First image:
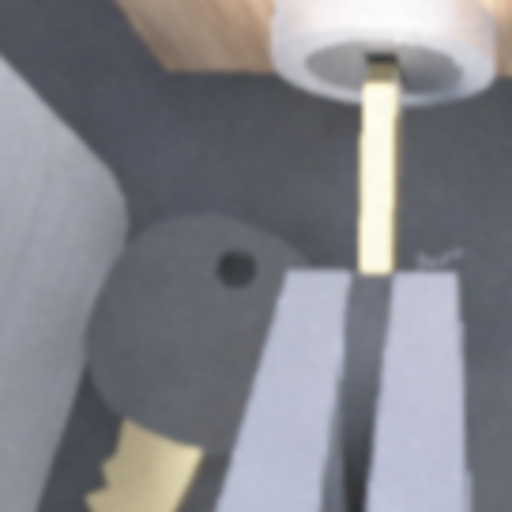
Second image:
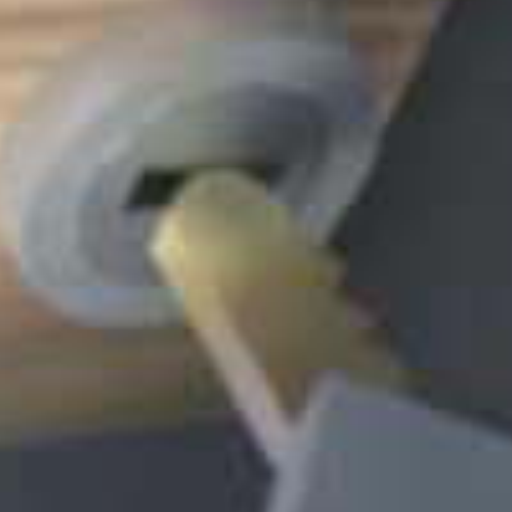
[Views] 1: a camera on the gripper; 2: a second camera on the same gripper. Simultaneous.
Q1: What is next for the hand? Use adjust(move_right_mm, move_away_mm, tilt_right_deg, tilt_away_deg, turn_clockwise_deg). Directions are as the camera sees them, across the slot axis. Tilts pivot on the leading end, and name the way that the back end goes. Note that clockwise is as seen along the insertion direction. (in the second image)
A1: adjust(0.0, 0.0, 0, 0, 0)
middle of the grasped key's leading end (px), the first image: [384, 69]
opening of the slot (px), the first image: [385, 68]
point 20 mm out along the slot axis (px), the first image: [380, 282]
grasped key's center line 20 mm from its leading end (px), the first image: [380, 284]
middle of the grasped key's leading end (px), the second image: [207, 187]
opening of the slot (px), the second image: [206, 185]
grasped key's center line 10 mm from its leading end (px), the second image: [286, 320]
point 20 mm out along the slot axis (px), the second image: [372, 461]
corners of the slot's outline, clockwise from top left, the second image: [140, 167], [290, 158], [270, 202], [120, 212]
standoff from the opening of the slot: 0.2 mm
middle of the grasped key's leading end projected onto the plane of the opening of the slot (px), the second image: [206, 185]
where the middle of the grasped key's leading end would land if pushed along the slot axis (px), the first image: [384, 68]
